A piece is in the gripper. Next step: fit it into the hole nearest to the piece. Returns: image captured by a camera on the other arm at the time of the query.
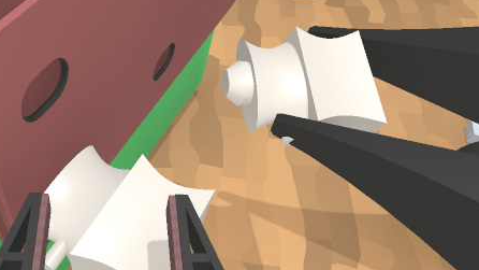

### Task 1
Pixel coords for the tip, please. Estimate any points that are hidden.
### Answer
(225, 82)
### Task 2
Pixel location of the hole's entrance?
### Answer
(164, 61)
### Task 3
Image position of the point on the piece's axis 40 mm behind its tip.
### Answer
(343, 88)
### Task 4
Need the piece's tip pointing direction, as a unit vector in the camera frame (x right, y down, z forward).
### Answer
[-0.99, -0.03, -0.12]
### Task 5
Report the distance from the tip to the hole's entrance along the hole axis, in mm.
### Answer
24.1 mm
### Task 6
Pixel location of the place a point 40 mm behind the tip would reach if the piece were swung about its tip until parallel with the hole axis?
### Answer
(352, 136)
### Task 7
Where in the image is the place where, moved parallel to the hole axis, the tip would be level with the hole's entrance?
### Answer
(158, 54)
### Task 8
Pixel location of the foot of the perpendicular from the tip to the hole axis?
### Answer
(227, 88)
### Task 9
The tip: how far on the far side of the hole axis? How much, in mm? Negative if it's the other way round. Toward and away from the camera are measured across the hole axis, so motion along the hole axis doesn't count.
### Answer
-9.5
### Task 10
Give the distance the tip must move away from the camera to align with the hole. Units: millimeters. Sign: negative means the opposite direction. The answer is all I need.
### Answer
9.5
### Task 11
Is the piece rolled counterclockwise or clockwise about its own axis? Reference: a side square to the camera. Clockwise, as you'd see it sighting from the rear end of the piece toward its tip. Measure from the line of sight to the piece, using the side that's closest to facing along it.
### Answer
Clockwise
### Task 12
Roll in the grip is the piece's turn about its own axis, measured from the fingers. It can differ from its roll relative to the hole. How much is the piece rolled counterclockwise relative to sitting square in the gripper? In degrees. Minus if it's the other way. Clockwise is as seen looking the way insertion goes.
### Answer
6
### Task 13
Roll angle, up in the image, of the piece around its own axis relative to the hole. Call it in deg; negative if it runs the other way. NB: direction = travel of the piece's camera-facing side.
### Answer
-11
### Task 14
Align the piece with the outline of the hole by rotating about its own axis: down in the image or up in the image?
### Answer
Up
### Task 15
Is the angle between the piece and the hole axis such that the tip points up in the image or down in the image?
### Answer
Down
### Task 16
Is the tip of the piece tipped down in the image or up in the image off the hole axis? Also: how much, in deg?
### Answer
Down, 19°
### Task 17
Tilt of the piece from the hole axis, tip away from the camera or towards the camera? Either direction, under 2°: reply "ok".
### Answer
Towards
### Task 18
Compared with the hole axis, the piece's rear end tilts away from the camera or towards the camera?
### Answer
Away
